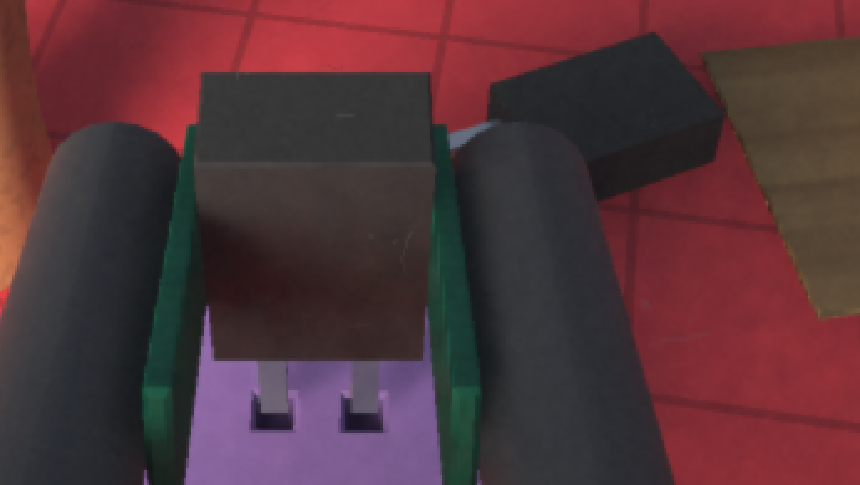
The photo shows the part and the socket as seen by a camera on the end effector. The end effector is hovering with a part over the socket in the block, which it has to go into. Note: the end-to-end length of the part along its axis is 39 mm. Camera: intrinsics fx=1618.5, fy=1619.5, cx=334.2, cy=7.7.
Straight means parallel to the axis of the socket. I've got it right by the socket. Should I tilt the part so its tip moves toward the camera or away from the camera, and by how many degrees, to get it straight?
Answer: Tip toward the camera, 4°
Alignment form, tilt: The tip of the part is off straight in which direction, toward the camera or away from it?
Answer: The tip is off straight by 4° away from the camera.
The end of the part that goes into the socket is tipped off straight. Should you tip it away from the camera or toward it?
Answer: toward
